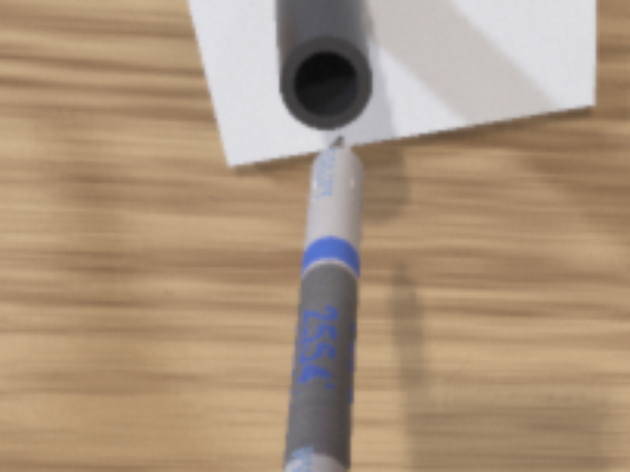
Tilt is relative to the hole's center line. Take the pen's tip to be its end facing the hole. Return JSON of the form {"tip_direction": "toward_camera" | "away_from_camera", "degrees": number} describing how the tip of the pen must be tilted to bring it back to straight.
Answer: {"tip_direction": "toward_camera", "degrees": 3}
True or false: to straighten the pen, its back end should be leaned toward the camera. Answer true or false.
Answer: false
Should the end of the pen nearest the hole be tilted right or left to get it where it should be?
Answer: left
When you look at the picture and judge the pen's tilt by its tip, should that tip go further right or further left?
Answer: The tip should go further left.
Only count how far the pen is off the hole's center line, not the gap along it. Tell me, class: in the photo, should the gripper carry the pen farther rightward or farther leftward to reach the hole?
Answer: It should carry it farther leftward.
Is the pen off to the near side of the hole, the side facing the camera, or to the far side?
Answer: near
